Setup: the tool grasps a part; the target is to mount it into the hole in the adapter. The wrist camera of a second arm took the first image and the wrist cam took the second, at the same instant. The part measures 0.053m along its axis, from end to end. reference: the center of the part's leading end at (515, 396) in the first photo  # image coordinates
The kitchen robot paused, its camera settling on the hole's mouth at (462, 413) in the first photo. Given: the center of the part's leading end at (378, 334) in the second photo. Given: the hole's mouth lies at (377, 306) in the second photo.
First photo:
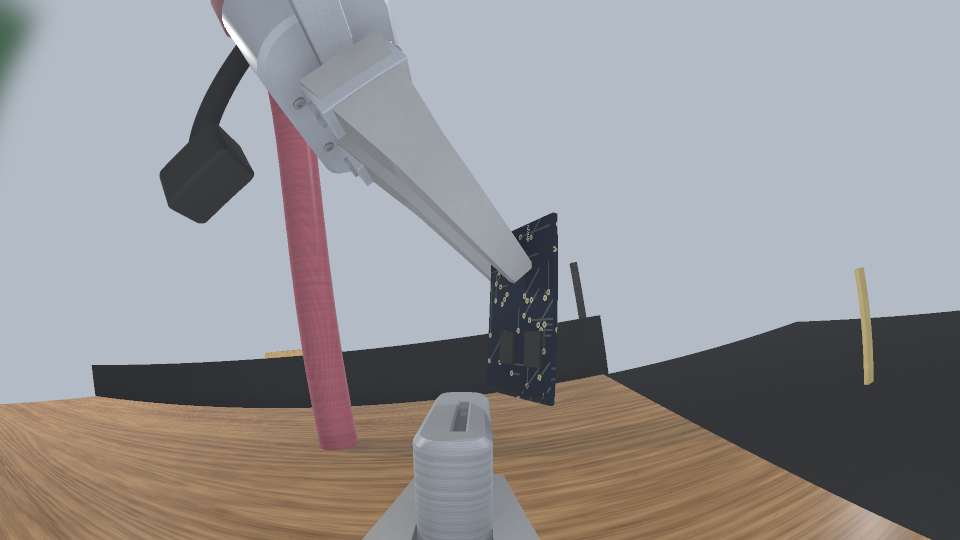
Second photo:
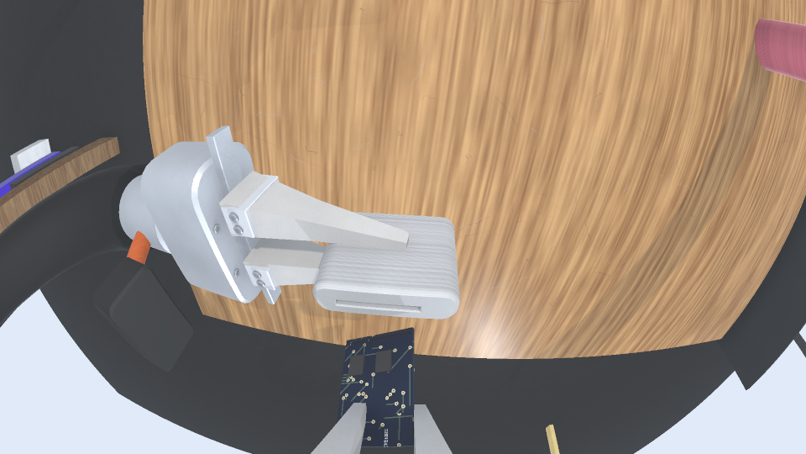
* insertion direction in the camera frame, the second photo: [0.07, -0.63, 0.77]
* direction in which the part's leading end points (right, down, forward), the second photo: [0.01, -0.67, 0.74]

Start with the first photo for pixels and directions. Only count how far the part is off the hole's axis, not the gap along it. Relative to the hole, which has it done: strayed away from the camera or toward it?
away
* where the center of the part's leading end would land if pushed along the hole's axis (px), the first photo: (515, 412)

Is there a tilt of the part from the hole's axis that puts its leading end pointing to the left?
yes

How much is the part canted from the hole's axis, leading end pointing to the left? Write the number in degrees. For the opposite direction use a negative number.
+2
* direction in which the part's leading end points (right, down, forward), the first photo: [-0.04, 0.98, -0.19]

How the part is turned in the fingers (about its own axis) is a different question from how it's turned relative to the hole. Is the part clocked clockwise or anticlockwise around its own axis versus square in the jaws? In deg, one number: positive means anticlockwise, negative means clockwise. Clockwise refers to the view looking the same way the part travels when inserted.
+25
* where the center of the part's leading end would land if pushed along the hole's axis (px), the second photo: (379, 326)
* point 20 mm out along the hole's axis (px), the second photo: (371, 346)

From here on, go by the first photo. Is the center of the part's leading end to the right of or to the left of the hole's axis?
right

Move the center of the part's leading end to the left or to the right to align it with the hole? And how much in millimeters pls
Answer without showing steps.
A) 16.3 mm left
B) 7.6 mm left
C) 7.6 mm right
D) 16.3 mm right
A

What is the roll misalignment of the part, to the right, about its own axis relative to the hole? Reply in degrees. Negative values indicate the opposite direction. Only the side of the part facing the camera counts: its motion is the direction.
+27
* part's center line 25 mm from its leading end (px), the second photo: (375, 384)

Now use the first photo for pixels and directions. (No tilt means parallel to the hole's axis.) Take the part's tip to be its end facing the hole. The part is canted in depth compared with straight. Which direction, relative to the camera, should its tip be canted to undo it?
Away from the camera

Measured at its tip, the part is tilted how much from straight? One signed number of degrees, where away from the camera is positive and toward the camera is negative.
-3°
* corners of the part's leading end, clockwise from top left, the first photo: (486, 389), (490, 389), (554, 405), (549, 406)
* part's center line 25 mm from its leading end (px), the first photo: (519, 315)

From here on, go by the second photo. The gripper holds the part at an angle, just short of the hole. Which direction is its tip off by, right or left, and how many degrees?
Left, 3 degrees
